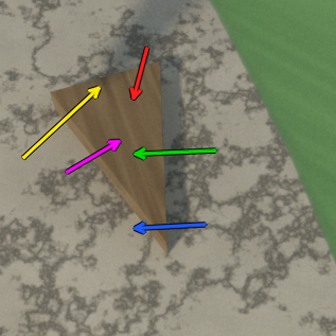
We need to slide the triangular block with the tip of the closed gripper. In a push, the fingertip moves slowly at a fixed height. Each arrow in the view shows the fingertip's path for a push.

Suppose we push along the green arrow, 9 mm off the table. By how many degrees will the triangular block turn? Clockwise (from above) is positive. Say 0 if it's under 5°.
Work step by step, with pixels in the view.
The push goes from [214, 150] to [135, 154].
In the view, it goes mostly left.
The center of mass is at [125, 135].
The push's line passes below the center of mass.
Pushing left, below the center of mass, turns it clockwise.
Answer: 27
